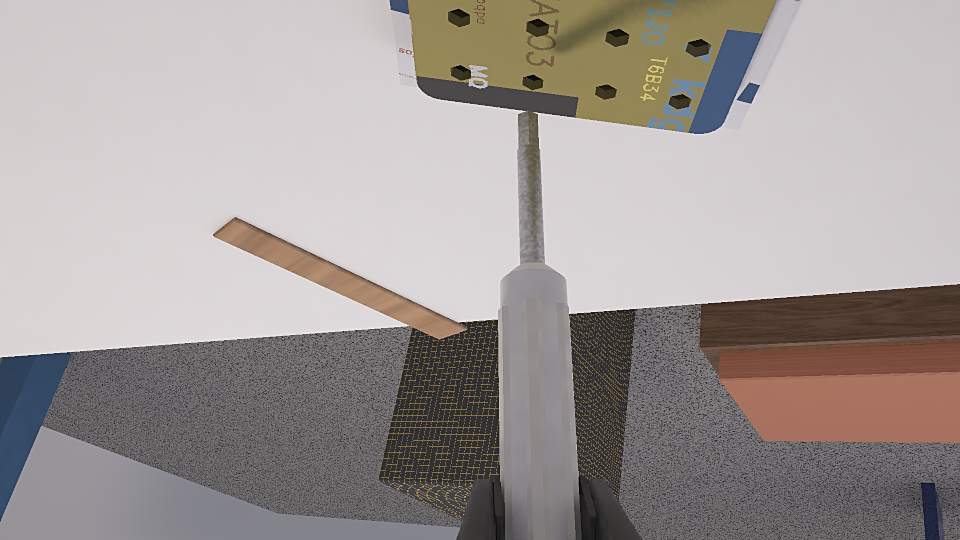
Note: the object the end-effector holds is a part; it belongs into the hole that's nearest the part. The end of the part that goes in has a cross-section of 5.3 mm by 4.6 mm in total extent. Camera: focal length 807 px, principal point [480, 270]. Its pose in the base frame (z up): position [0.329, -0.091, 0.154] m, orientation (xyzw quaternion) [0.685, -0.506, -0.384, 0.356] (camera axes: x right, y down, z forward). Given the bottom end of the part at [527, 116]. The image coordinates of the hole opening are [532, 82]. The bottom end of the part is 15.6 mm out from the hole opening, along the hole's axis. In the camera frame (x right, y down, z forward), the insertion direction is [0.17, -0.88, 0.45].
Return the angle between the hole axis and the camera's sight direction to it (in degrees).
50°

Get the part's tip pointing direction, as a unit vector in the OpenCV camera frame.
[0.00, -0.89, 0.46]

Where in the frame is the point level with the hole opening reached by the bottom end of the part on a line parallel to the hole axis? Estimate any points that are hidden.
[536, 65]

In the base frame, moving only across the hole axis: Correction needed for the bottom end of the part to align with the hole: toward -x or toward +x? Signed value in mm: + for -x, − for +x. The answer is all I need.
6.1

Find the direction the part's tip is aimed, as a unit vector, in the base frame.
[-0.04, 0.16, -0.99]

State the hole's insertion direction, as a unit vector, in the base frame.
[0.00, 0.00, -1.00]

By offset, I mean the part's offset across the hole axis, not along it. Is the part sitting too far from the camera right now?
No

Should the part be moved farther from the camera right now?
Yes

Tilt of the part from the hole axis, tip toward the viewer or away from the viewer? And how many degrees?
away, 1°

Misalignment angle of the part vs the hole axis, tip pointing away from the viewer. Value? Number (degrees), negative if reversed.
1

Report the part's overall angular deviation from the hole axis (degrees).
10°
